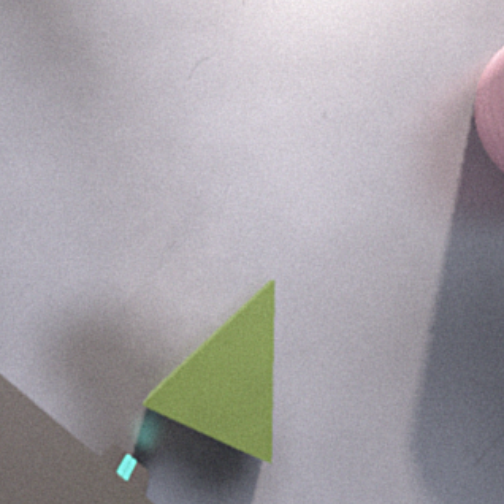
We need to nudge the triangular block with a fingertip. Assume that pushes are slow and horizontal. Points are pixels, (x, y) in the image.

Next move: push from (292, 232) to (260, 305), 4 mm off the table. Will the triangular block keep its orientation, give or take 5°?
Yes.
